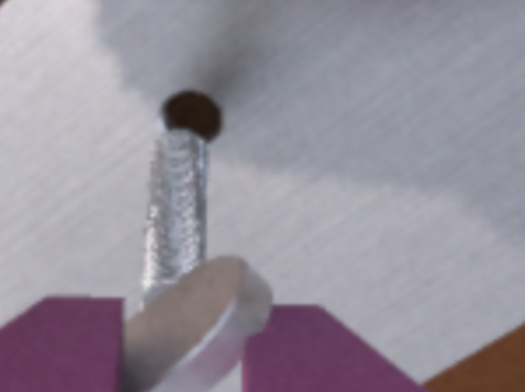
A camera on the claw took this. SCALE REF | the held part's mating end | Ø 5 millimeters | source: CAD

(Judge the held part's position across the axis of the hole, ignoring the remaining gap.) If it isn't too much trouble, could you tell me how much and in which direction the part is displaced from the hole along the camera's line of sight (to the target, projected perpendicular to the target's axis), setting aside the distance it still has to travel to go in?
1 mm away from the camera
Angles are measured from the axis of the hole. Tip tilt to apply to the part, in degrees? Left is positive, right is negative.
-7°
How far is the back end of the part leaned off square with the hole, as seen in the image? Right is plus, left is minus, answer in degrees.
7°
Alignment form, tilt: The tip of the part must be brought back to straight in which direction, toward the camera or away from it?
The tip must be brought back 6° toward the camera.
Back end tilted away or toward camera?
toward
